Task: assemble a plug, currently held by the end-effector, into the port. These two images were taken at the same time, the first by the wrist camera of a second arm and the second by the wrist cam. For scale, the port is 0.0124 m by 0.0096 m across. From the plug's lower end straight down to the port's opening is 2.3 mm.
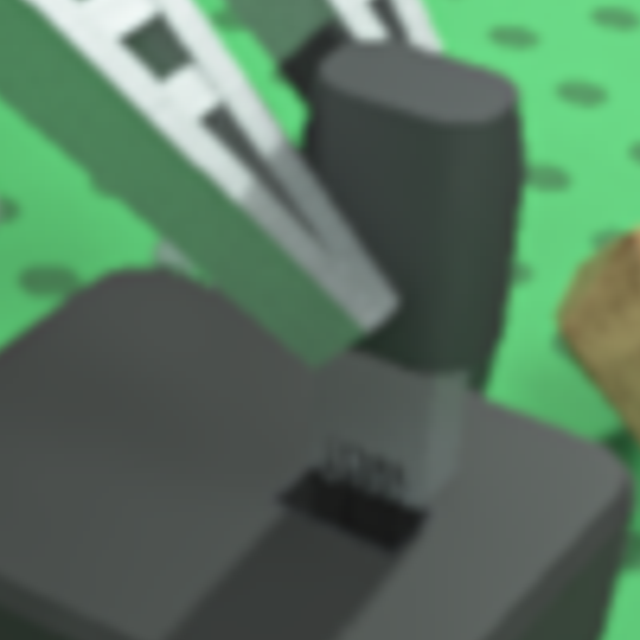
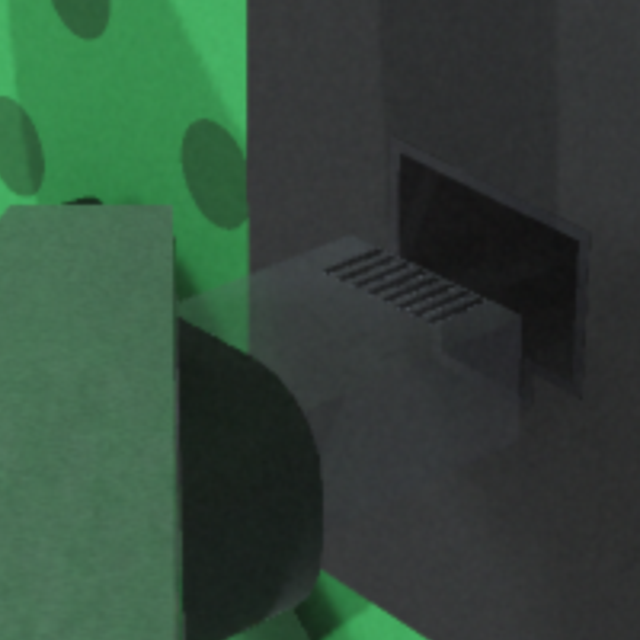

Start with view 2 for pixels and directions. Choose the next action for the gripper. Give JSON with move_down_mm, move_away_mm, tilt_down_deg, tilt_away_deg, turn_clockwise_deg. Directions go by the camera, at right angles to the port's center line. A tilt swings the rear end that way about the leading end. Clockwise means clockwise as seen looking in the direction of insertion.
{"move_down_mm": -2.2, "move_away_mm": -2.5, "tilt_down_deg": -1, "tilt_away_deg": 2, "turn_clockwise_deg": 1}
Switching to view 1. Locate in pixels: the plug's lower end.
(381, 471)
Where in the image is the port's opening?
(353, 507)
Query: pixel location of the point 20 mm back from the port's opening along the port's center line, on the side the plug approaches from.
(378, 311)
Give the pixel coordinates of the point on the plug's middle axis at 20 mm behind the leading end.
(401, 271)
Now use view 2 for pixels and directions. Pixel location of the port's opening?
(485, 265)
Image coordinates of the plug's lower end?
(437, 334)
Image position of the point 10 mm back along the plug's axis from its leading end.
(279, 402)
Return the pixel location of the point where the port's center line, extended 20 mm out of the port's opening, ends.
(148, 396)
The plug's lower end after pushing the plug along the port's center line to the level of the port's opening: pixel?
(472, 319)
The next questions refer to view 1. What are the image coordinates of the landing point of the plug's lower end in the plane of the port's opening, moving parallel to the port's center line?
(378, 493)
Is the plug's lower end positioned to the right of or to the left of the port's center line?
right
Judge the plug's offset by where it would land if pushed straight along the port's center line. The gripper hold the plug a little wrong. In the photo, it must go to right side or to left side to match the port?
Left side
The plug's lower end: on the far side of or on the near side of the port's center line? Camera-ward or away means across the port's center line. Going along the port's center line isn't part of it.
far side
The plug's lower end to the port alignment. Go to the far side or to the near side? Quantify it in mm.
3 mm to the near side
